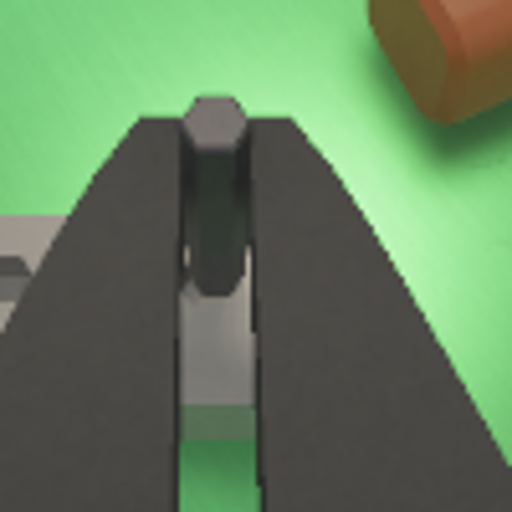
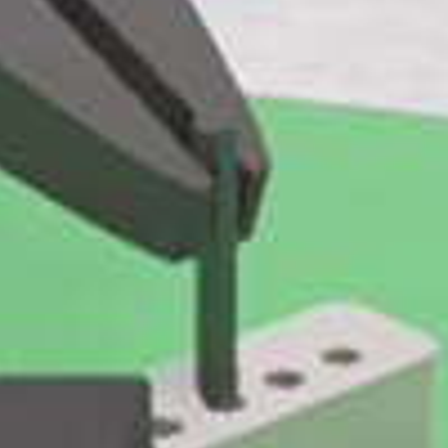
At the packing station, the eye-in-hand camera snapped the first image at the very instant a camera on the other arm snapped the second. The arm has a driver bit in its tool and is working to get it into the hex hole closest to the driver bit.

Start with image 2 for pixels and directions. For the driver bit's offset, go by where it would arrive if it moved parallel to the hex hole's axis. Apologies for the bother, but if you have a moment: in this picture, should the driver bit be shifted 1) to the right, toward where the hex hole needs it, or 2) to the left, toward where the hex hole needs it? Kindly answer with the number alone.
1
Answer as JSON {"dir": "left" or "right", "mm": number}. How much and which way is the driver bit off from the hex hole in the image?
{"dir": "left", "mm": 1.0}
